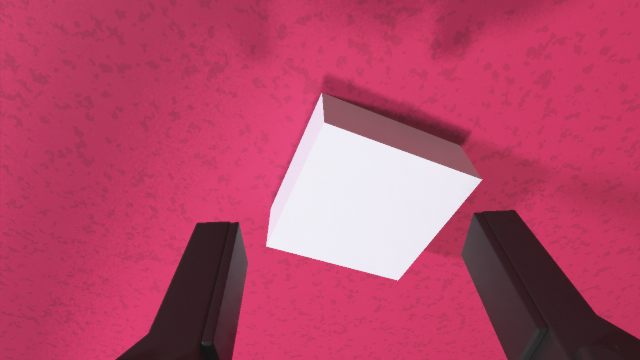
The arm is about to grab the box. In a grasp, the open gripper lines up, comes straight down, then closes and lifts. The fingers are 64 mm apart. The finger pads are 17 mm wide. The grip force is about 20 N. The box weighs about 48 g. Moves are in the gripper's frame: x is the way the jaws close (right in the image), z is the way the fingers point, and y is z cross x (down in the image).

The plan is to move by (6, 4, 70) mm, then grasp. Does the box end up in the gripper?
No
